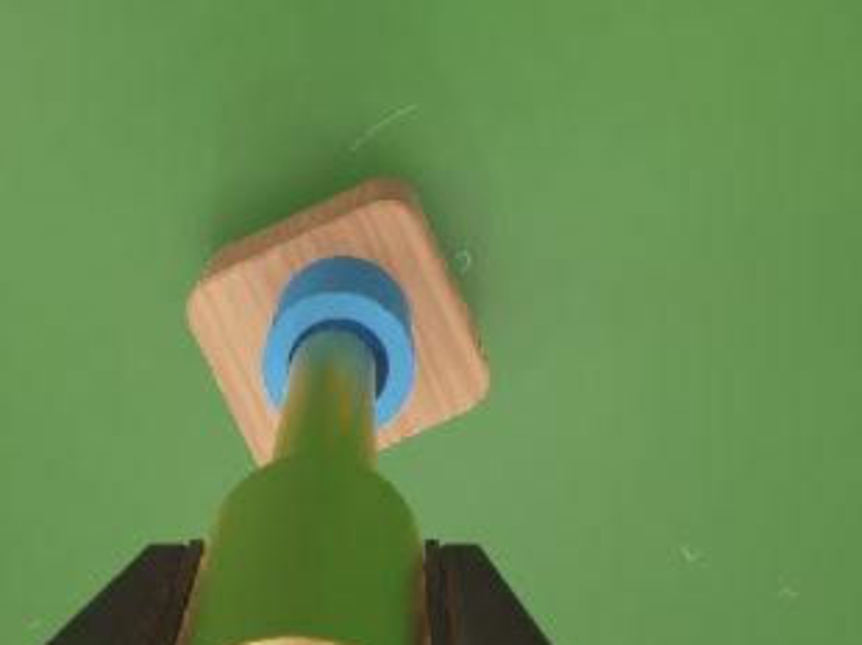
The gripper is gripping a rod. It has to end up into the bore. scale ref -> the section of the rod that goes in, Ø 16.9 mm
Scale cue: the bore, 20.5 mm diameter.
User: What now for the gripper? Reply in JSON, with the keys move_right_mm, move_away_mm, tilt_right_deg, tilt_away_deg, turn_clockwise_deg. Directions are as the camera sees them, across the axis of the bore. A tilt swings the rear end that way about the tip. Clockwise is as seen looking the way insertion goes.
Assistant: {"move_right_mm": 1.0, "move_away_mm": 0.3, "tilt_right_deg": 0, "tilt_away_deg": 0, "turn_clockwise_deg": 0}
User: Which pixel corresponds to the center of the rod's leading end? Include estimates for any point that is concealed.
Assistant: (333, 369)
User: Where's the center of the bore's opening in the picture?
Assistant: (338, 367)
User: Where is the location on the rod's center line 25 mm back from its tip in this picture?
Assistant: (324, 452)
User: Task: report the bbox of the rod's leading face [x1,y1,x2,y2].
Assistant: [295, 331, 371, 406]
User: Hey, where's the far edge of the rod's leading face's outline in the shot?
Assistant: (329, 405)
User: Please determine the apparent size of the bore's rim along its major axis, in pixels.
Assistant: 102
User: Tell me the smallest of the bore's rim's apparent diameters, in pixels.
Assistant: 98
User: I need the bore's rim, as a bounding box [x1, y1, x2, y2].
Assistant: [287, 317, 389, 416]
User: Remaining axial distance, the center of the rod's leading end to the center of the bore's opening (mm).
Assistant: 1.2 mm
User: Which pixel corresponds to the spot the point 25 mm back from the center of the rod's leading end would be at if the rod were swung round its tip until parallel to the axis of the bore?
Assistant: (323, 452)
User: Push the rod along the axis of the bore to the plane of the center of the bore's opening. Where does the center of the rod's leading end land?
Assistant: (333, 365)
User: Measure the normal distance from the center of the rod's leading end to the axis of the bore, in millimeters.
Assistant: 1.0
